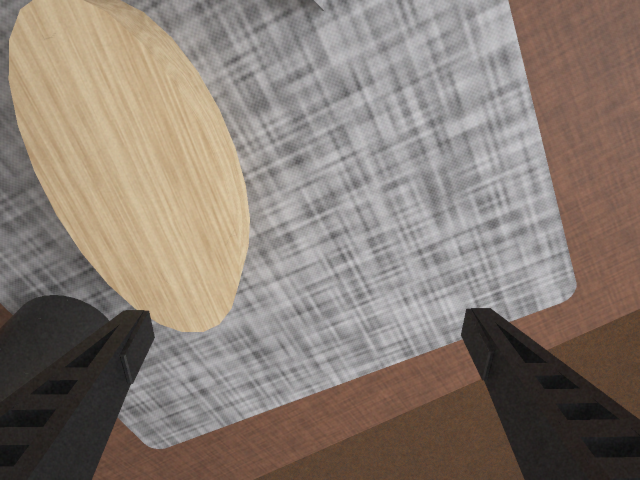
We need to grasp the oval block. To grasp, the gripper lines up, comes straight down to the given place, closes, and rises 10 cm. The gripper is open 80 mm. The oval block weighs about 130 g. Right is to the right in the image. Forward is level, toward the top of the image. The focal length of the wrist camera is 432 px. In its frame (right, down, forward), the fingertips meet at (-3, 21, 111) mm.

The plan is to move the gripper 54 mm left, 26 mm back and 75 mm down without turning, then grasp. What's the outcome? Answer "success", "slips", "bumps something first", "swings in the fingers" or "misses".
success
